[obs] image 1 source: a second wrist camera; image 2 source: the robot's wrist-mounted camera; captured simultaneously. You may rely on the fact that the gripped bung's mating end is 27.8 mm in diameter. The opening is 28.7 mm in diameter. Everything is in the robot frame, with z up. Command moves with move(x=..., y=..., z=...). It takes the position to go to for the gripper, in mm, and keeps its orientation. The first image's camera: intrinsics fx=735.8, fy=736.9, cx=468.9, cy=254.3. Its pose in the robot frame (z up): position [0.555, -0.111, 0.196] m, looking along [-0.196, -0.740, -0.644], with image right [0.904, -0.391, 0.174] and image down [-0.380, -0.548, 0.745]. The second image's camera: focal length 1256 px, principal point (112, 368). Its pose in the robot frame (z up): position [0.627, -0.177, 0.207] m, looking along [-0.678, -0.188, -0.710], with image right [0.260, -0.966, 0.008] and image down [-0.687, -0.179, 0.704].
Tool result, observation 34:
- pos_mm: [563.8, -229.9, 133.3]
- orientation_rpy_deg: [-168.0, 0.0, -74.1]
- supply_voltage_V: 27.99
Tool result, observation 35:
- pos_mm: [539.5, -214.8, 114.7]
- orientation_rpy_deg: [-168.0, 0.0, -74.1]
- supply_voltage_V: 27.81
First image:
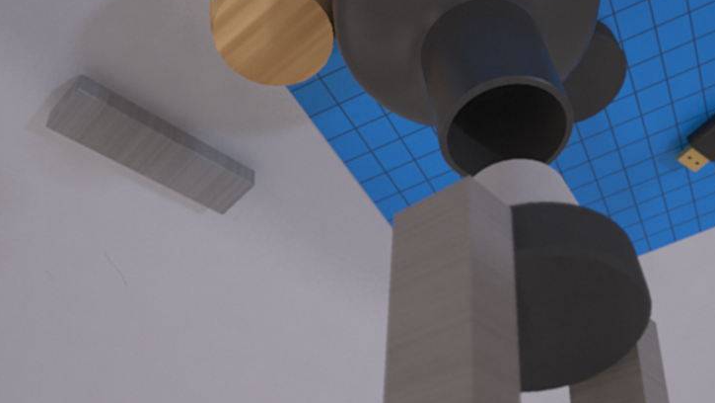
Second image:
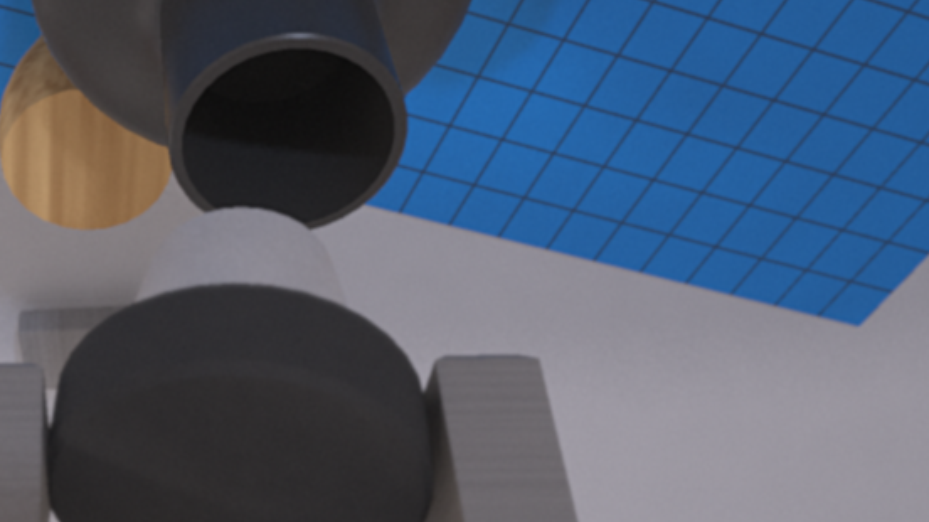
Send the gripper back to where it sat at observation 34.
move(x=563.8, y=-229.9, z=133.3)
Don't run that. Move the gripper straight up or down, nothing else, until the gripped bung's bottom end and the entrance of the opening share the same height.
move(x=539.5, y=-214.8, z=85.9)
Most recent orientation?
[-168.0, 0.0, -74.1]
